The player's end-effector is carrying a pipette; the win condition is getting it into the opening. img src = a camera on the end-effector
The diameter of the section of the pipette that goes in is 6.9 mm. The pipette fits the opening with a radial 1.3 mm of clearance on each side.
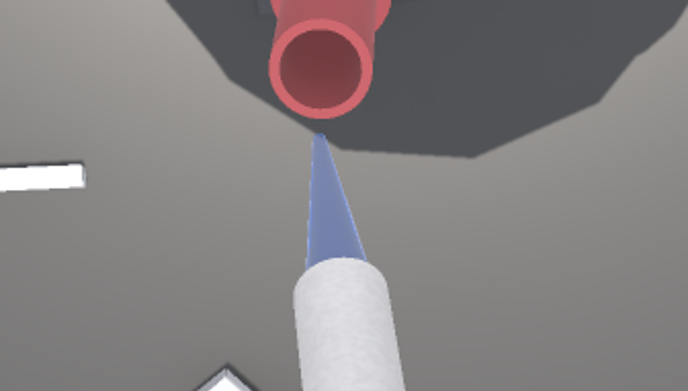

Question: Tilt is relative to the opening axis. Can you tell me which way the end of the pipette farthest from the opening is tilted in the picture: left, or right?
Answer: Right

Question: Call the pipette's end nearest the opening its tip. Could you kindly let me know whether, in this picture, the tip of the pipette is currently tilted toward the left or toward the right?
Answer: The tip is tilted toward the left.

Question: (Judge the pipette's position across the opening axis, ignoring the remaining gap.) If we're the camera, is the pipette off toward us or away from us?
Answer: away from us

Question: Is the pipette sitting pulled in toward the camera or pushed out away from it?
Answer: Pushed out away from the camera, 3.0 mm.

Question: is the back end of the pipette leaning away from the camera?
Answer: yes

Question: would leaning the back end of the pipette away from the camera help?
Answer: no

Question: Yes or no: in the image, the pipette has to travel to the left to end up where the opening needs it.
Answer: Yes
